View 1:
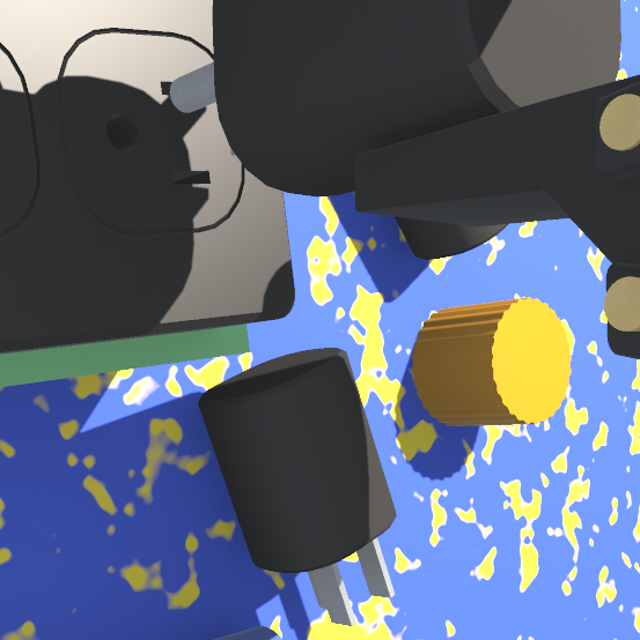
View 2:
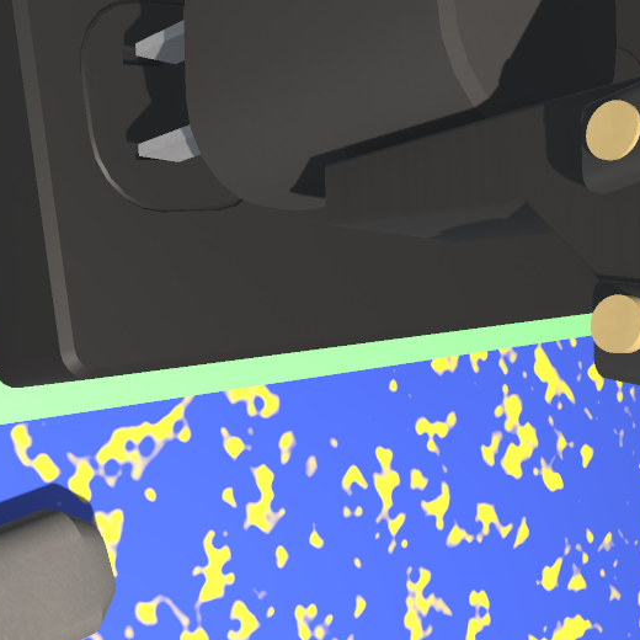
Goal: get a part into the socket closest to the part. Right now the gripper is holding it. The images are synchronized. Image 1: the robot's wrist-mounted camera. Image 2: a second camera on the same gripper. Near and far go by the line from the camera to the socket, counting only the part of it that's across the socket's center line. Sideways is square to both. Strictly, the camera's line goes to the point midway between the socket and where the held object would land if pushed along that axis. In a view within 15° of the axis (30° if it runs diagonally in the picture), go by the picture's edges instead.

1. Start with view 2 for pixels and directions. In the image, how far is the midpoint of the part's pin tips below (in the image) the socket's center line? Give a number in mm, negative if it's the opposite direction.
0.8
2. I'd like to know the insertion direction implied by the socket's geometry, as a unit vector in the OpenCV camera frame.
[-0.61, 0.00, 0.79]
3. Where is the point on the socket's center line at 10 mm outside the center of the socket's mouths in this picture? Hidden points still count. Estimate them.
[223, 88]
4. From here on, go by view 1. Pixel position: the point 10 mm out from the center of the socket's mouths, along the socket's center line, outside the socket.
[198, 116]
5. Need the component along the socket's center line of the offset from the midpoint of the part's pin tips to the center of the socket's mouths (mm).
8.0
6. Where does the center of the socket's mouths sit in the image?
[156, 133]
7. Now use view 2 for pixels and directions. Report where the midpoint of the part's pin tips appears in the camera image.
[187, 110]
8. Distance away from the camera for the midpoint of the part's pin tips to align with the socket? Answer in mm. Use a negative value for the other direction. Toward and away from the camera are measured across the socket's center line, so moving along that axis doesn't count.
5.6
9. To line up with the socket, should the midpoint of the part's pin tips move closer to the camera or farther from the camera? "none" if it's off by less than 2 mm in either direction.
farther
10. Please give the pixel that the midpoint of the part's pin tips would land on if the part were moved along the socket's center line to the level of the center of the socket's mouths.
[151, 124]
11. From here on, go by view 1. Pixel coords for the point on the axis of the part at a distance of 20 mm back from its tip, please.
[312, 63]
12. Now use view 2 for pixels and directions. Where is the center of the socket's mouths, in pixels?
[178, 107]
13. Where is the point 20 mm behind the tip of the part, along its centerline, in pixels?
[289, 69]
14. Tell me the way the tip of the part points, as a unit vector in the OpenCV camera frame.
[-0.61, 0.00, 0.79]
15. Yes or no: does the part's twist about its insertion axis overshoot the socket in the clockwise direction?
Yes
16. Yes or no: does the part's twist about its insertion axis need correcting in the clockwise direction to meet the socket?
No
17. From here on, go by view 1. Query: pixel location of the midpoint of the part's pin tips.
[216, 102]
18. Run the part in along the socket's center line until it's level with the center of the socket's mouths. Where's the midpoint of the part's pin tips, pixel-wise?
[183, 116]
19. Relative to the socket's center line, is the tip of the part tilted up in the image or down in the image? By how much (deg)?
0 degrees
